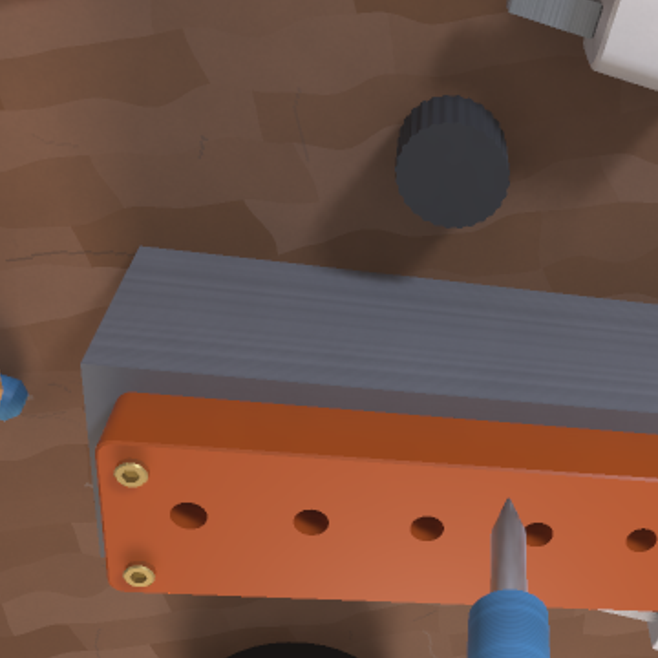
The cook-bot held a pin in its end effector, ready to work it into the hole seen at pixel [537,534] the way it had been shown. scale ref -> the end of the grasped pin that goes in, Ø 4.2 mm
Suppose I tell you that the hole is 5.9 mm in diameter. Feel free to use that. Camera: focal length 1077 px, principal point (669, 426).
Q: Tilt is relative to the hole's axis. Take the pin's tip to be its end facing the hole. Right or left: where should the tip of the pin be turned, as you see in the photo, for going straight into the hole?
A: left

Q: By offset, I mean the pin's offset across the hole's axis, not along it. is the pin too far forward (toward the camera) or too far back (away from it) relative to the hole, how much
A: too far forward, 44 mm

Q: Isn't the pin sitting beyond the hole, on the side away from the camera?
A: No

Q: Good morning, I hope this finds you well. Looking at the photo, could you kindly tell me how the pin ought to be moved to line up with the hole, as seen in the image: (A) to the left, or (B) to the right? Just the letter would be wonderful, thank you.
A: B
